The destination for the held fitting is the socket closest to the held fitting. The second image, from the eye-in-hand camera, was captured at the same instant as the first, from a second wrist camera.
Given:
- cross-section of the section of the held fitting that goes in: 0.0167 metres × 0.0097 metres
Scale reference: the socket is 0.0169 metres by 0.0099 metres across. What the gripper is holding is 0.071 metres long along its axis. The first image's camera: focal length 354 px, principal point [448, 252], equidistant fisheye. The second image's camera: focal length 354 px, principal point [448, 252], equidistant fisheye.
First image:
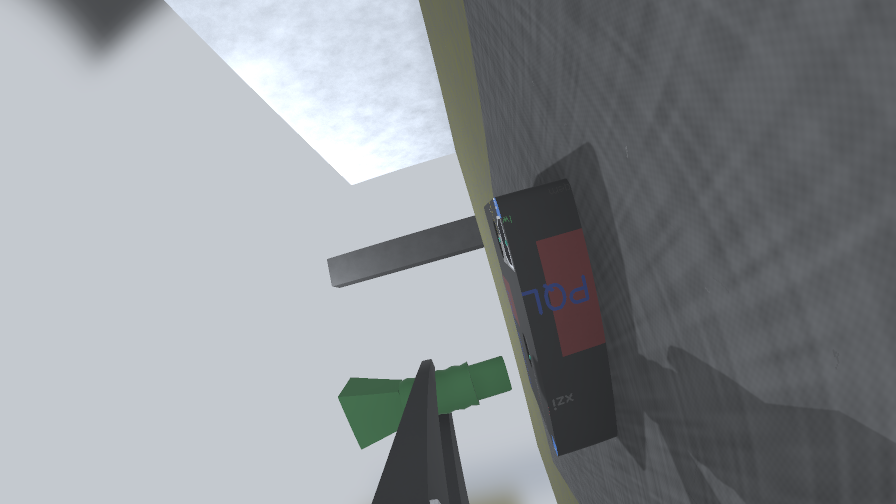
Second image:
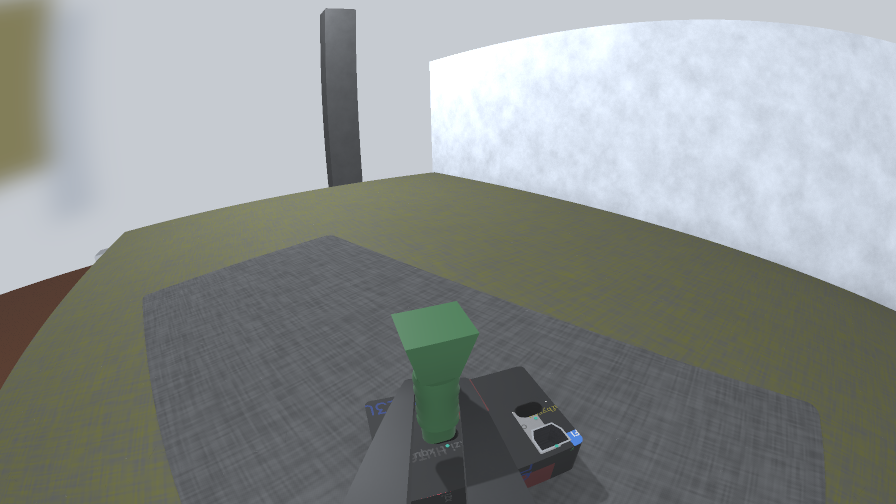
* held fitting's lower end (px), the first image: [506, 372]
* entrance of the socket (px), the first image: [527, 350]
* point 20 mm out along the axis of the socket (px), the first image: [484, 362]
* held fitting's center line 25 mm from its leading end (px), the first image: [451, 389]
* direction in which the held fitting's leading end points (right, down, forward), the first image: [0.96, -0.29, 0.00]
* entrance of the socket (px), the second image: [442, 435]
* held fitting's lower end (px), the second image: [439, 434]
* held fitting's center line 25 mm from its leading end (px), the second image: [437, 403]
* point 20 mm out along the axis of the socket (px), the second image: [441, 410]
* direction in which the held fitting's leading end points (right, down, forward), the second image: [0.01, 0.90, 0.43]
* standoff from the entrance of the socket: 12 mm
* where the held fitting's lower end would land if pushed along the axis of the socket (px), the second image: [439, 448]
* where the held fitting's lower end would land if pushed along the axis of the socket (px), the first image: [532, 365]
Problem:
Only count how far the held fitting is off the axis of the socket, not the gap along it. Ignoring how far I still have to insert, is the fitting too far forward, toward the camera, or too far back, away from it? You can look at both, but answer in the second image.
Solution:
It's too far forward.
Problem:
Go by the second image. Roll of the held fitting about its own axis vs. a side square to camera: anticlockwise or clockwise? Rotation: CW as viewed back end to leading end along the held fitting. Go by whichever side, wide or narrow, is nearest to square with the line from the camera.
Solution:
anticlockwise
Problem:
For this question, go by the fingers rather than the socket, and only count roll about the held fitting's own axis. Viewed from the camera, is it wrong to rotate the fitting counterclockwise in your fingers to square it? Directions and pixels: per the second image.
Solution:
Yes
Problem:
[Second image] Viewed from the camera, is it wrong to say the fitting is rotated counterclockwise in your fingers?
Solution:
No
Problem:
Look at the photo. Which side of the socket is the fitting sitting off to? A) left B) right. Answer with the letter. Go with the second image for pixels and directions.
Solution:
A
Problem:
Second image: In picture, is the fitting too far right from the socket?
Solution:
No
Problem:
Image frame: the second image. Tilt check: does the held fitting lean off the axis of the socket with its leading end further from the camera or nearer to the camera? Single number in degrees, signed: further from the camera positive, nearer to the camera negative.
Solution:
4.2
